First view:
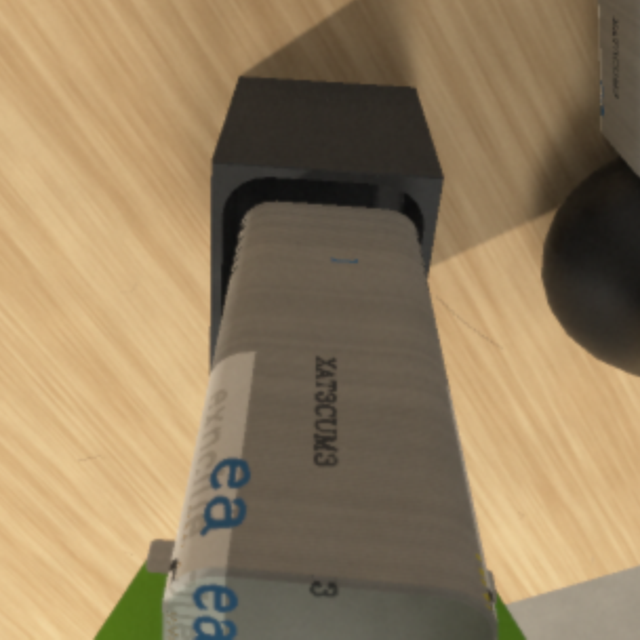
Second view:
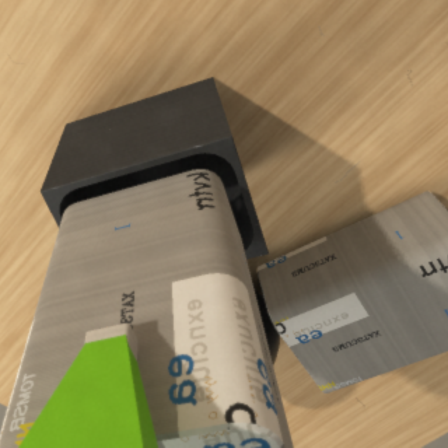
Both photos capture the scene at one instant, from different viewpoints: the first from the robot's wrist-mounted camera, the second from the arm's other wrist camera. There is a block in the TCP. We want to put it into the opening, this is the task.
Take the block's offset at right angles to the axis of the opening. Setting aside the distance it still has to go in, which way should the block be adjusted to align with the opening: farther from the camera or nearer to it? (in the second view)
Nearer

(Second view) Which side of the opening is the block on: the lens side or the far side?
the far side

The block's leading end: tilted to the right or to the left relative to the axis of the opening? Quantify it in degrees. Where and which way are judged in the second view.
0°

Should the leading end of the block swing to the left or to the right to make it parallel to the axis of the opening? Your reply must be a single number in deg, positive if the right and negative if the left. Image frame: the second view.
0

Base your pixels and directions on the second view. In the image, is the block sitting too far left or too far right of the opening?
Left

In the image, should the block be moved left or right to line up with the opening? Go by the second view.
Right

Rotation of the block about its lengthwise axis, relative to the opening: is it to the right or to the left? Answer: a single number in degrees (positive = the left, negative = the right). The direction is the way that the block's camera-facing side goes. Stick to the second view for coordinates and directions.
0
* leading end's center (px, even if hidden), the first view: (322, 310)
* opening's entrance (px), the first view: (316, 299)
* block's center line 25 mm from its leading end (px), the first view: (321, 388)
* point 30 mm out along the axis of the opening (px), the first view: (314, 393)
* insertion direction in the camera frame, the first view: [0.07, -0.42, 0.91]
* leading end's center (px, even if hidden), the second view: (151, 230)
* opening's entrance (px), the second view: (156, 223)
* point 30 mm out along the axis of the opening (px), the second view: (156, 286)
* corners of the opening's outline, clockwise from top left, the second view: (49, 196), (226, 145), (260, 250), (96, 289)
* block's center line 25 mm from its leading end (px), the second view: (151, 282)
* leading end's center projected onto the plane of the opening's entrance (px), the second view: (151, 228)
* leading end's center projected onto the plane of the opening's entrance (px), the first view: (322, 307)
